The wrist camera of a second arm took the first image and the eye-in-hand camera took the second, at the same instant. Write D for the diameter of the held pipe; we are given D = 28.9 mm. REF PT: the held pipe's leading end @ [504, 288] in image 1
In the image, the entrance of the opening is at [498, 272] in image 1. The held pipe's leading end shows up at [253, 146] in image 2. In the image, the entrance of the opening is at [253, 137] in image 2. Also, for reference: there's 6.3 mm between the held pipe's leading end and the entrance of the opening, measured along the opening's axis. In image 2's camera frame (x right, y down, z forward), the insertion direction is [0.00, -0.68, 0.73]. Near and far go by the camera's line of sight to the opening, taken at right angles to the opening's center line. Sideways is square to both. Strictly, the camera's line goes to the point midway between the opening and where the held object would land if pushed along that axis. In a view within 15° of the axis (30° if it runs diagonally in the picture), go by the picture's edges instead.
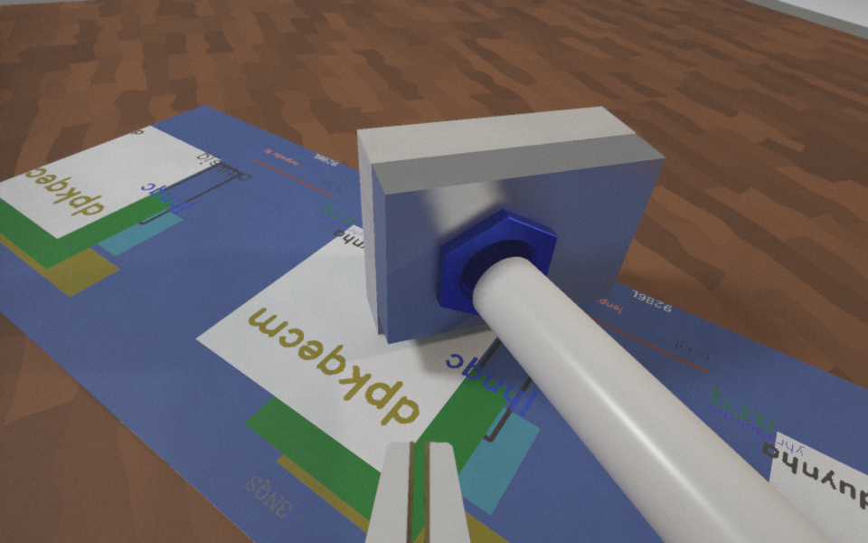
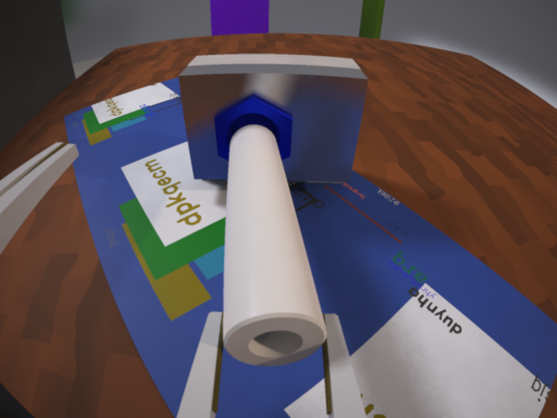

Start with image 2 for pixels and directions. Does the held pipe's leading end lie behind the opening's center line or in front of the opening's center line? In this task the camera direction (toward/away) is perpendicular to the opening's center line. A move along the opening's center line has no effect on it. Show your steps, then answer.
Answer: Image 2: tip at [253, 146], opening at [253, 137]
Image 1: tip at [504, 288], opening at [498, 272]
Let g be the gap along the axis, d the offset away from image 2's camera, and s the offset to the right in image 2
s ≈ 0.8 mm
In image 2 it looks 5.5 mm out along the axis: 0.49 g + 0.87 d = 5.5
In image 1 it looks 6.5 mm out along the axis: 0.76 g + 0.51 d + 0.4 s = 6.5
Solving: g = 6.3 mm, d = 2.8 mm
Answer: Behind

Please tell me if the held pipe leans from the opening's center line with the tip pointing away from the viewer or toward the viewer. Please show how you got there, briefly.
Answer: If it were straight, the held pipe would be seen about 31° from end-on
It's seen about 23° from end-on
Its tail end leans 31 - 23 = 8° toward the viewer, so its tip points away from the viewer
Answer: Away

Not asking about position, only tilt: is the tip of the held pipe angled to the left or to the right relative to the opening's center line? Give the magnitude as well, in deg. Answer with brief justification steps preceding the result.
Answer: Tip at [253, 146]
50 mm back along its center line: [257, 188]
If it were straight, that would be at [246, 199]
The difference has a component of 9.6 px to the right
At about 2.07 px/mm, that's 9.6 / 2.07 = 4.6 mm
Its tail end leans asin(4.6 / 50) = 5° that way, so its tip points to the left
Answer: Left, 5°
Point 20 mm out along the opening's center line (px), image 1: [519, 307]
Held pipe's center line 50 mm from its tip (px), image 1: [584, 373]
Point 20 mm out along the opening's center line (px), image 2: [250, 154]
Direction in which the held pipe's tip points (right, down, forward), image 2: [-0.12, -0.57, 0.81]
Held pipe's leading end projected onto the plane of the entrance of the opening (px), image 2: [254, 141]
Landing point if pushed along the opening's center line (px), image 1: [498, 277]
